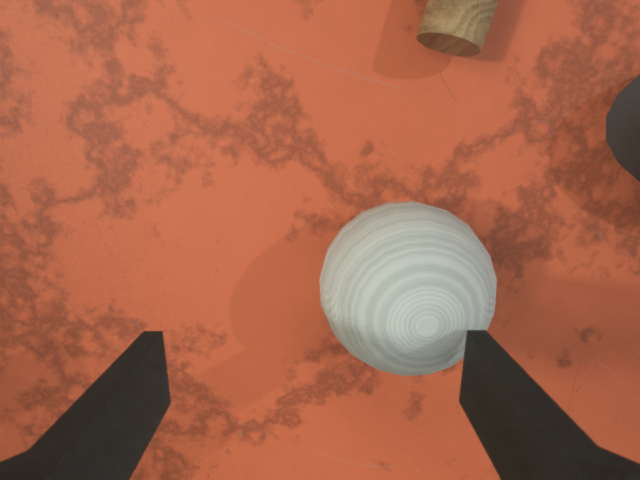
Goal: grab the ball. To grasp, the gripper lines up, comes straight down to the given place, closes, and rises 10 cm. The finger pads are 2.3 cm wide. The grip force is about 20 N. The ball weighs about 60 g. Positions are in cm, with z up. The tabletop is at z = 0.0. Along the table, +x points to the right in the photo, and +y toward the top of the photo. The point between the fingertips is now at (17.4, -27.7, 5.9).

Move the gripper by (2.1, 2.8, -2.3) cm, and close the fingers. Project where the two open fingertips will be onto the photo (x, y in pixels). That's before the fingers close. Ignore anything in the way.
(254, 247) and (511, 247)

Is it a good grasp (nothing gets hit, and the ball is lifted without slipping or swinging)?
Yes

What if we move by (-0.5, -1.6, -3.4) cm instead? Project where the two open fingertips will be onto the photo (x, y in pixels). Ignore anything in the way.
(193, 351) and (412, 350)

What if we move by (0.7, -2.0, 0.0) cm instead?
(199, 428) and (481, 427)
